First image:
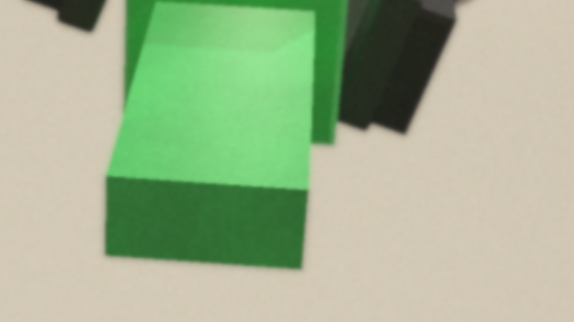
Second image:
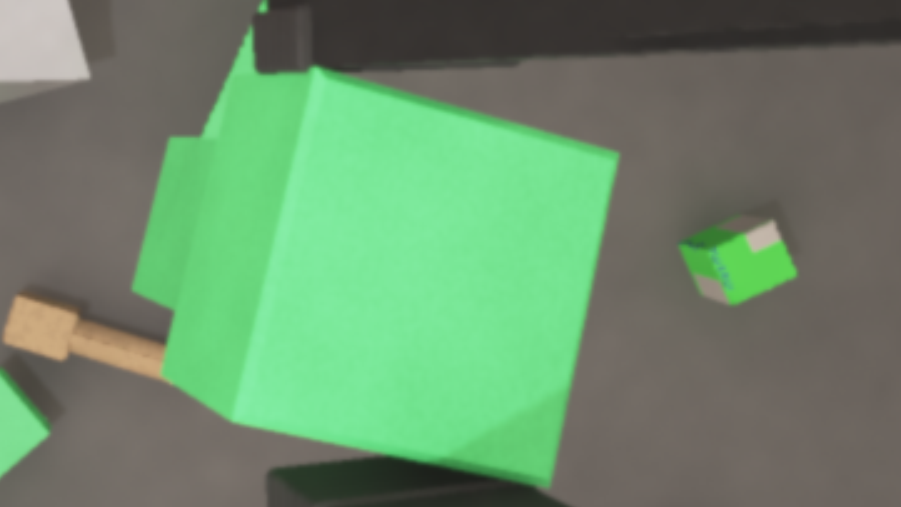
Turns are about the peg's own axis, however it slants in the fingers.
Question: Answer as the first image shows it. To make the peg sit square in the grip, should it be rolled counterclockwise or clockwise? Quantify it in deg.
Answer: 17° clockwise
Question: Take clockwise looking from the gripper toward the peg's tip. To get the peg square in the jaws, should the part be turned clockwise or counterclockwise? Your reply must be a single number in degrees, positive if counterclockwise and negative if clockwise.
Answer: 17
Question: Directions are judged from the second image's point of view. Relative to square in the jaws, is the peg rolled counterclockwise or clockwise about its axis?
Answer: Clockwise
